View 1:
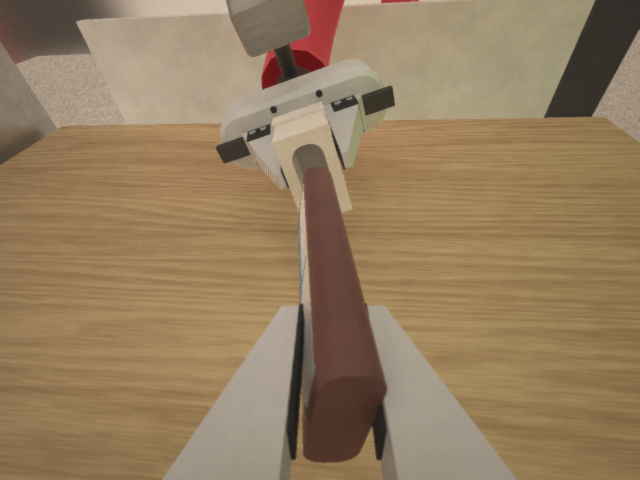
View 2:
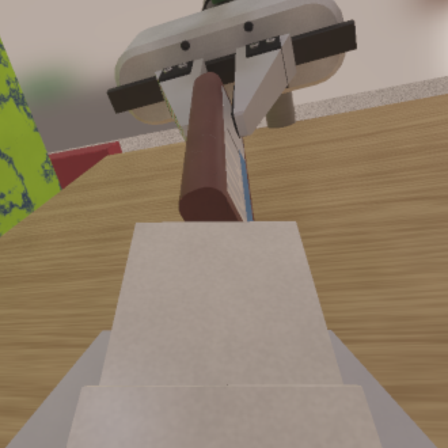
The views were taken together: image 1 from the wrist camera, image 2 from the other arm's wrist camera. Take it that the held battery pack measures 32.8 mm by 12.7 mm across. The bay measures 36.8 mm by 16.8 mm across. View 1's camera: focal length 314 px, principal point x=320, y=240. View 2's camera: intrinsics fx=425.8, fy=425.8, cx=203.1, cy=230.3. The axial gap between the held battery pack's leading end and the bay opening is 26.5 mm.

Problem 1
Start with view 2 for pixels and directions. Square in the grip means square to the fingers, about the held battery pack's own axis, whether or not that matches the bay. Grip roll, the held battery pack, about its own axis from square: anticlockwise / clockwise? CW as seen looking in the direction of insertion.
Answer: clockwise

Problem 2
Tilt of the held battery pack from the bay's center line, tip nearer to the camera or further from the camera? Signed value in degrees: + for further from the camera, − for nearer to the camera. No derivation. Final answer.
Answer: -0.8

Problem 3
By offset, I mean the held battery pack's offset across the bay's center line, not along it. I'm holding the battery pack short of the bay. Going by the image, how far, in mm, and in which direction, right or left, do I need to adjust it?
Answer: 2 mm, left

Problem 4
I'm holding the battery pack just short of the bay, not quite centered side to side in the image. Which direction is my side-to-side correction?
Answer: Leftward.

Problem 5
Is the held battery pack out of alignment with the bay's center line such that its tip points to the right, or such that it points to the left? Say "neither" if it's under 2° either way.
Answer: neither

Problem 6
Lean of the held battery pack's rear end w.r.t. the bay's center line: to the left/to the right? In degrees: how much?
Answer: right, 0.8°

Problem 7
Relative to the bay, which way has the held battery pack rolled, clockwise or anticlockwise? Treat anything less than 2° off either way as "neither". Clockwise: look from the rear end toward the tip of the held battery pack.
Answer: clockwise

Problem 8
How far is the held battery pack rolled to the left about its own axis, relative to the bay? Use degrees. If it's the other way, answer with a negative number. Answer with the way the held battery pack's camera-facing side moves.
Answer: 25.2

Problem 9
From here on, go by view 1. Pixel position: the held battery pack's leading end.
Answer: x=314, y=201

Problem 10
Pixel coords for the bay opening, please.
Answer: x=315, y=178

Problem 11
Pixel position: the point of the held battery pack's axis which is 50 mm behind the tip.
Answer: x=322, y=270

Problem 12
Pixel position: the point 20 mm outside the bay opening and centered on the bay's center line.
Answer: x=317, y=194

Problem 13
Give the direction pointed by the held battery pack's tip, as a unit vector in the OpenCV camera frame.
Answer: [-0.07, -0.55, 0.83]

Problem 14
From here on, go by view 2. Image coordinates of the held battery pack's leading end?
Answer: x=221, y=238

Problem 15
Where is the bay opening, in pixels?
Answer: x=215, y=314

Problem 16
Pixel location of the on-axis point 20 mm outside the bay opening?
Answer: x=213, y=254

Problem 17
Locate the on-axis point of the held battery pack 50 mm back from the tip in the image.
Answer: x=219, y=155

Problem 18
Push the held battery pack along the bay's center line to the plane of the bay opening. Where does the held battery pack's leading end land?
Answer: x=225, y=313

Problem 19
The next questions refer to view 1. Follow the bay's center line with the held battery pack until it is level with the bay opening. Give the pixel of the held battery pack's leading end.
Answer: x=311, y=179
